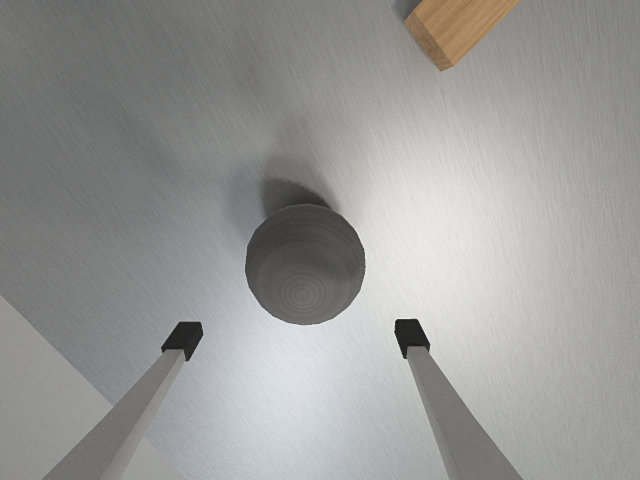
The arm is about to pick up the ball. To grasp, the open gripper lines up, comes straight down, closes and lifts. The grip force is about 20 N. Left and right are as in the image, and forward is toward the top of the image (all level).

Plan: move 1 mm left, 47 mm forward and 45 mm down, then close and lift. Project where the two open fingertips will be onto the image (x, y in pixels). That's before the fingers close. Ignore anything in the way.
[222, 186] and [379, 184]

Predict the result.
The fingers miss it, and close on air.

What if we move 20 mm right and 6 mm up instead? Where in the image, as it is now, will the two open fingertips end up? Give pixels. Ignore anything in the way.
[250, 337] and [451, 335]

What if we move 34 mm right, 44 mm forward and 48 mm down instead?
[295, 191] and [448, 188]

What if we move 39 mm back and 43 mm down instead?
[240, 336] and [370, 334]

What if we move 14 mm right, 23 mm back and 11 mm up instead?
[237, 394] and [432, 392]
